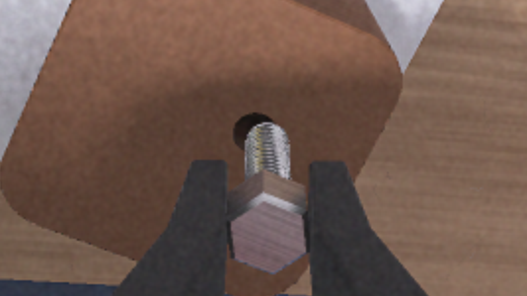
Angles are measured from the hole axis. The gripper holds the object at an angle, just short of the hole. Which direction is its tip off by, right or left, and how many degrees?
Right, 4 degrees
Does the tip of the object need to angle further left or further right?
Further left
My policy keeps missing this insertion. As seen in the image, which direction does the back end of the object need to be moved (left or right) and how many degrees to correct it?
Right, 4 degrees
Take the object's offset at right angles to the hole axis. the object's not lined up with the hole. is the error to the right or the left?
to the right
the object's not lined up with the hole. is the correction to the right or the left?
to the left
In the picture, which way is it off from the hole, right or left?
right
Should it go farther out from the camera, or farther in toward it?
Farther out from the camera, 2.6 mm.
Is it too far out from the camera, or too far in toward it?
Too far in toward the camera, 2.6 mm.
